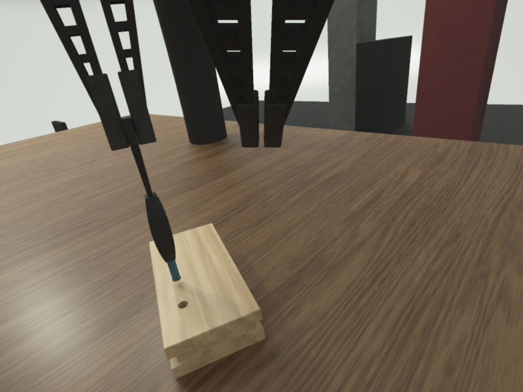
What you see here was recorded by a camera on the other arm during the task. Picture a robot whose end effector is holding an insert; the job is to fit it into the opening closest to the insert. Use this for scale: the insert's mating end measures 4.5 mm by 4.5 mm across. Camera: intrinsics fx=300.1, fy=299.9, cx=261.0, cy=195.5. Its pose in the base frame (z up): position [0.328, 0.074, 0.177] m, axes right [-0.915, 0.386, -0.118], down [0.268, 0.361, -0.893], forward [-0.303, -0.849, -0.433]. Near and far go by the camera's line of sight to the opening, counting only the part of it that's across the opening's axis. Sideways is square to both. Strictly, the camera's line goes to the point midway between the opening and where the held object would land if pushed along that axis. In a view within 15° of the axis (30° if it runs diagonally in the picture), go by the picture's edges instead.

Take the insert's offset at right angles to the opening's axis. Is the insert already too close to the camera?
Yes
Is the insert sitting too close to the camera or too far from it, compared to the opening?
Too close
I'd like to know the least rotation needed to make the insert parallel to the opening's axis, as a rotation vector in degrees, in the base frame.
[-2, 0, 0]
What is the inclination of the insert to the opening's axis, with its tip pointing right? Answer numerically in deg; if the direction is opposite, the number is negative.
0
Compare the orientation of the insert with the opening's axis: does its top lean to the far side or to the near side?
far side
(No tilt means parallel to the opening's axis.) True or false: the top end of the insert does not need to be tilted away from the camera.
True
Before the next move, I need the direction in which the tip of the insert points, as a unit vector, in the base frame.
[0.00, 0.03, -1.00]
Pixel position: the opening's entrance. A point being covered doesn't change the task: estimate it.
[176, 278]
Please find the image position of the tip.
[176, 277]
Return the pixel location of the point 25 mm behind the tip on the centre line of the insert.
[165, 241]
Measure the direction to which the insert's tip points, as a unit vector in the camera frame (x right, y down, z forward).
[0.13, 0.90, 0.41]
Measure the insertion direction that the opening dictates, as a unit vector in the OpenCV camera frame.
[0.12, 0.89, 0.43]
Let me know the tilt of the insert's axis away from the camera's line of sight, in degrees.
55
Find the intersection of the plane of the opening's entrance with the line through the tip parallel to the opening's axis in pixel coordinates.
[177, 281]
